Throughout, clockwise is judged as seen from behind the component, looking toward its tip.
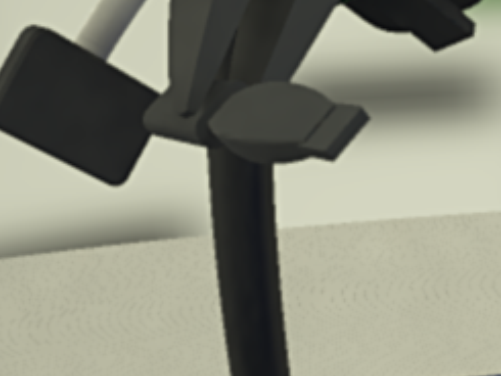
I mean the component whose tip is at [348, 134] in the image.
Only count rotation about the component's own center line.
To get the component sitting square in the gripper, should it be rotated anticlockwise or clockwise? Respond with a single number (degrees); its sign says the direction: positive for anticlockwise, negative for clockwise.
-16.8
